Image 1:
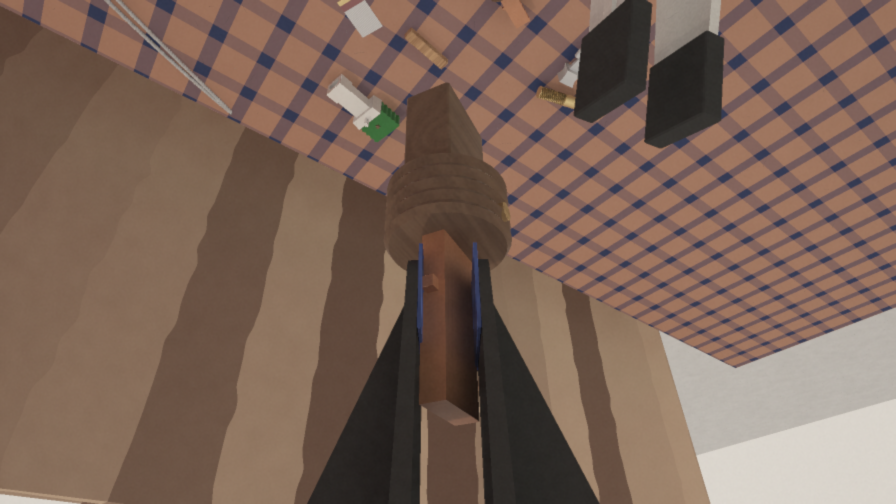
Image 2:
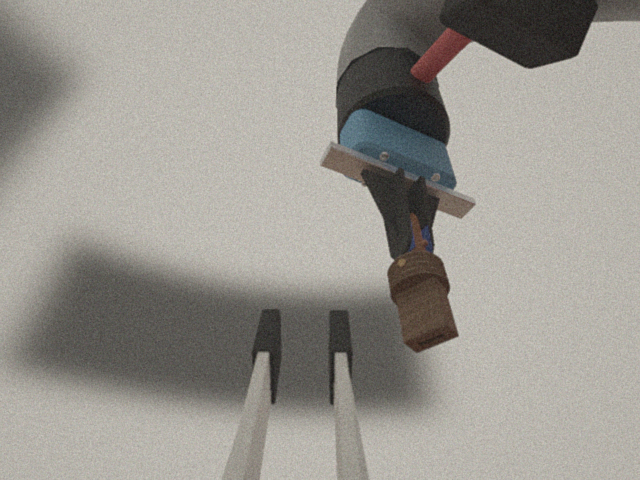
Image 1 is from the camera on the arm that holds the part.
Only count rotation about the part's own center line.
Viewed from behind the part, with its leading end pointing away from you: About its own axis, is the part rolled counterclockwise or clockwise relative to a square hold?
counterclockwise
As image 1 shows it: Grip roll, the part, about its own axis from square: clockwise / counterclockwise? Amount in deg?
counterclockwise, 25°
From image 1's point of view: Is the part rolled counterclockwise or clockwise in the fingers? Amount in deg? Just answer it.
counterclockwise, 25°
